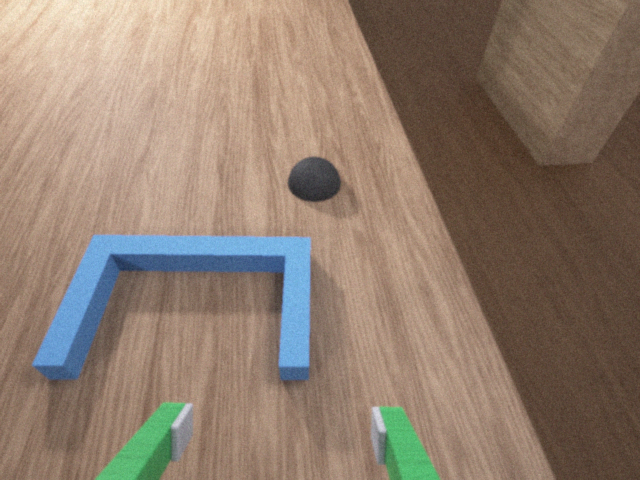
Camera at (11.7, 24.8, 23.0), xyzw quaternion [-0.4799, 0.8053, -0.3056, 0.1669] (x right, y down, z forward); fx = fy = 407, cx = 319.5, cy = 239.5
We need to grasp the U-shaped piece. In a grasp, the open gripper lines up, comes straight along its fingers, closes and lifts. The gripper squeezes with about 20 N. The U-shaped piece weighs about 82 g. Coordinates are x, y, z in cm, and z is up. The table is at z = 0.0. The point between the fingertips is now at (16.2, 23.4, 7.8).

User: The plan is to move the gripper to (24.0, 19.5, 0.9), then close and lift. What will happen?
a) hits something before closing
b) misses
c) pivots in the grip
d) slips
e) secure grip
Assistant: e
